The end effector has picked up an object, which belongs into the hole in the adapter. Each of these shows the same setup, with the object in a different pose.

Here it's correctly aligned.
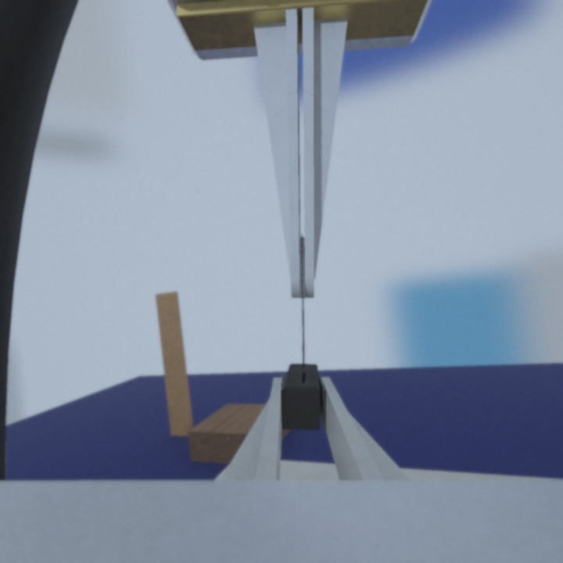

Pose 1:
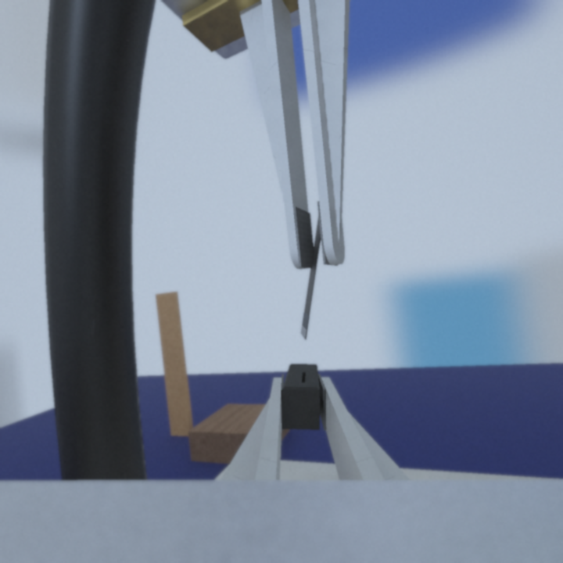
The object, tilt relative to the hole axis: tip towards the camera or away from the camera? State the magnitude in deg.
1 degree away
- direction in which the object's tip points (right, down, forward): [-0.15, 0.99, -0.01]
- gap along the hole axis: 18.4 mm

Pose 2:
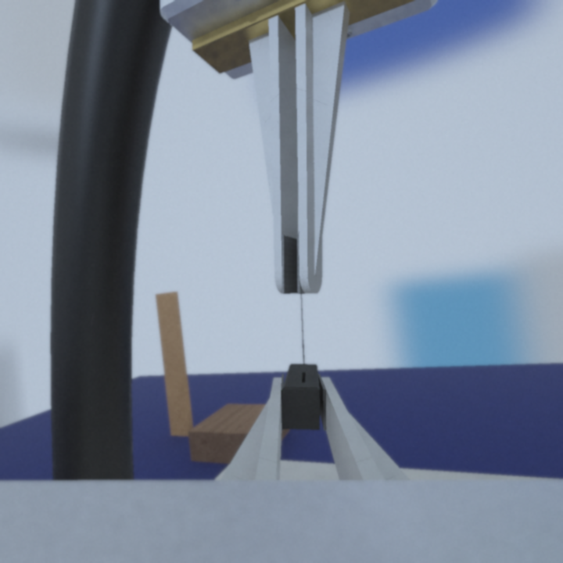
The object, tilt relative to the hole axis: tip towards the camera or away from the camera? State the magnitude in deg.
4 degrees towards
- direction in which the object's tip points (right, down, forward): [0.03, 0.99, -0.10]
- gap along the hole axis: 6.8 mm

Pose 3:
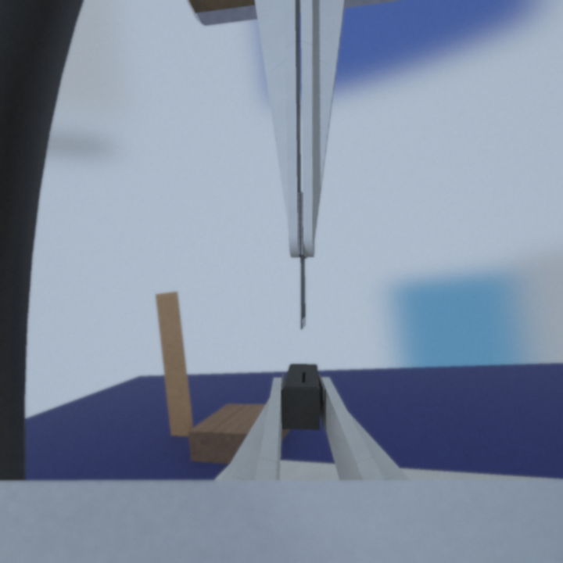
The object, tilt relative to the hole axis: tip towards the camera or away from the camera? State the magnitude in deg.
0 degrees
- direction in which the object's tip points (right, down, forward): [0.01, 1.00, -0.03]
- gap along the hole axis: 22.6 mm

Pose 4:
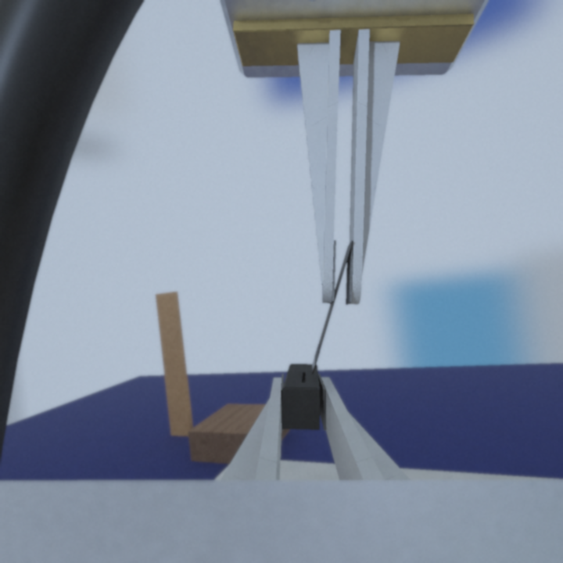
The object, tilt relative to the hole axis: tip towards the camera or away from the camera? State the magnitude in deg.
0 degrees
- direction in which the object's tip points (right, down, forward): [-0.29, 0.96, 0.00]
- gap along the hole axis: 4.0 mm

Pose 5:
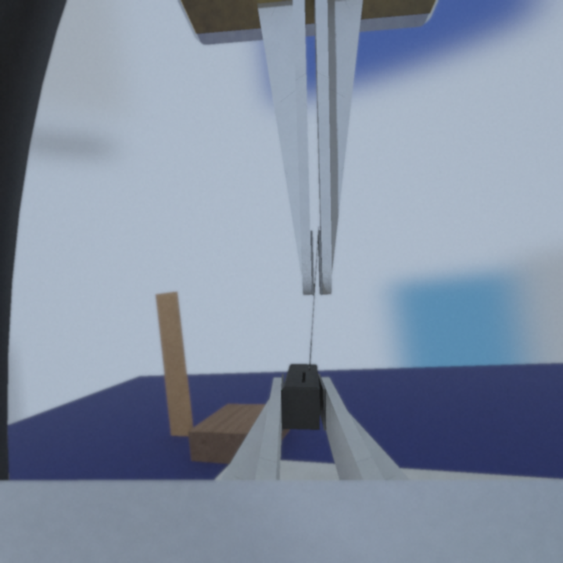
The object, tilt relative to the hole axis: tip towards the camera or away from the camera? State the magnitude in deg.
3 degrees towards
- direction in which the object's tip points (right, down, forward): [-0.07, 0.99, -0.08]
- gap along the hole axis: 6.4 mm

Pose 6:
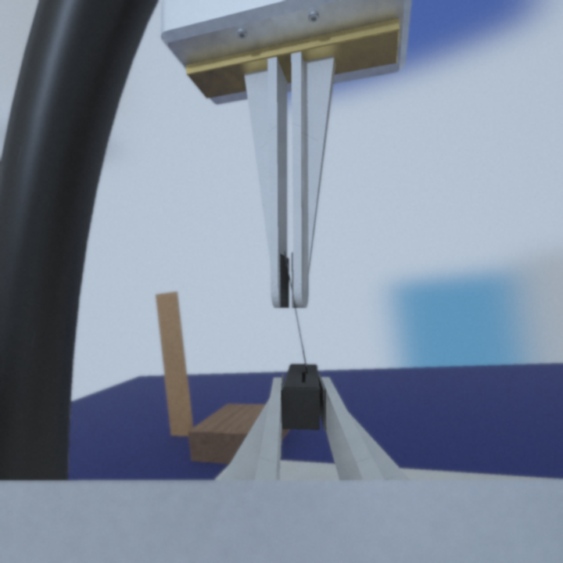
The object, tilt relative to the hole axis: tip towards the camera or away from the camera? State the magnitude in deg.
0 degrees
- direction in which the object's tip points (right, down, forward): [0.18, 0.98, -0.04]
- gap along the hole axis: 0.2 mm
